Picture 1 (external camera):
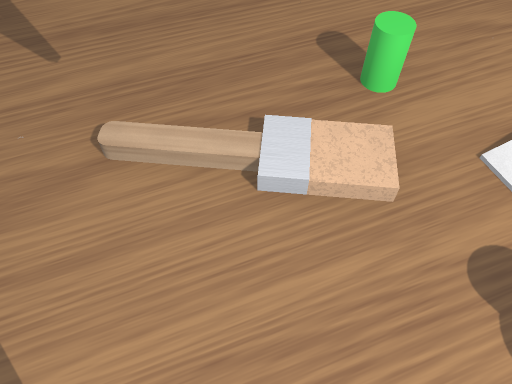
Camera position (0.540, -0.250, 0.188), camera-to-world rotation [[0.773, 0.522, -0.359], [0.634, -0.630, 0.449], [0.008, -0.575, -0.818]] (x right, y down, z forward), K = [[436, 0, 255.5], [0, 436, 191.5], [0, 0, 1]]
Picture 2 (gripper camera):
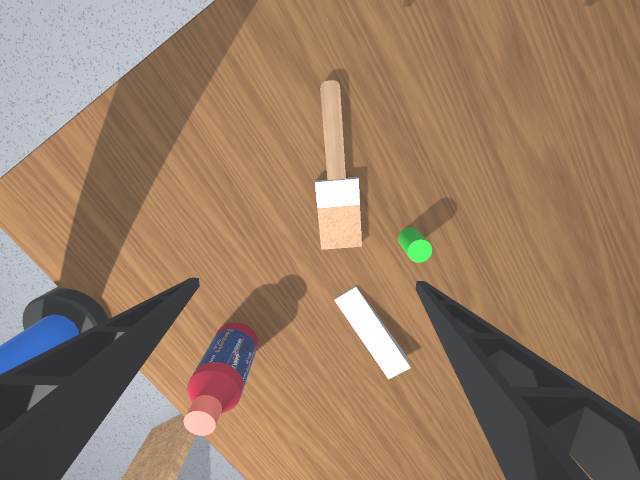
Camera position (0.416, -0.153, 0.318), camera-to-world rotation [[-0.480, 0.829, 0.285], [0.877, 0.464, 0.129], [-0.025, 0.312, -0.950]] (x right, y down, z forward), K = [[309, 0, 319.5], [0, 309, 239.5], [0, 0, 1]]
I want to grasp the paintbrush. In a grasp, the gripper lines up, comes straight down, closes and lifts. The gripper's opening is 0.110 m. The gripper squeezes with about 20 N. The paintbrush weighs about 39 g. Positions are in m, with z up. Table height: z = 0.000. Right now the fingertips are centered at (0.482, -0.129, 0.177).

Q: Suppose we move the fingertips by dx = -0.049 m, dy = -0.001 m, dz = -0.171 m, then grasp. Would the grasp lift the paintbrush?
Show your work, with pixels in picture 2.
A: Open fingertips: (284, 165) and (396, 166)
Their height above the table: 0.006 m
Way in: clear.
The fingers overlap it by 0.006 m from their tips.
Width at the pads: 0.017 m
Once gripped, the pads press on it head-on.
Weight: about 39 g
Center of mass: (336, 184), 0.018 m horizontally from the middle of where it's gripped
The pads can hold that.
Answer: Yes
